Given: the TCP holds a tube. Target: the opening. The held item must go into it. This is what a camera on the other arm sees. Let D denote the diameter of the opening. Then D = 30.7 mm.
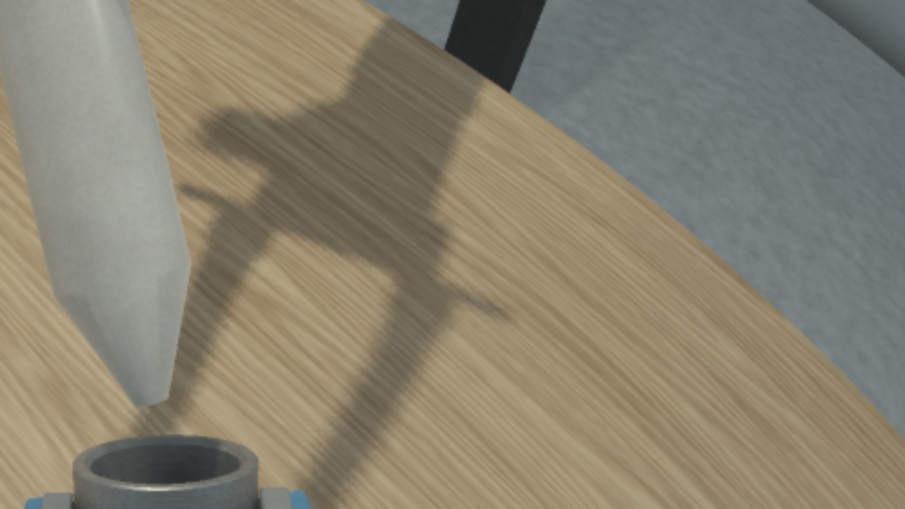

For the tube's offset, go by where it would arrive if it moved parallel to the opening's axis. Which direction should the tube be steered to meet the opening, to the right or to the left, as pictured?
It should be steered to the right.
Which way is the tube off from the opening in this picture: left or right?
left
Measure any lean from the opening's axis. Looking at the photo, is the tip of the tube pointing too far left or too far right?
It's pointing too far right.
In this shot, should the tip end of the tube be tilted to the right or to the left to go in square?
It should be tilted to the left.
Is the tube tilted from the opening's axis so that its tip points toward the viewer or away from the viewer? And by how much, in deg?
3 deg toward
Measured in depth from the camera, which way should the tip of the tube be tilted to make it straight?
Away from the camera
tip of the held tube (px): (151, 401)
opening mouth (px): (165, 458)
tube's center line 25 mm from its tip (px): (122, 279)
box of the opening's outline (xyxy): [90, 438, 240, 482]
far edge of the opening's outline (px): (164, 438)
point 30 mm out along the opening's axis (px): (161, 311)
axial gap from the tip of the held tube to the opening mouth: 11.8 mm
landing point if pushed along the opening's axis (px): (152, 458)
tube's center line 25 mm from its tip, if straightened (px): (147, 276)
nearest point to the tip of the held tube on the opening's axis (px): (163, 401)
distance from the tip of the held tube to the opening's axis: 2.5 mm
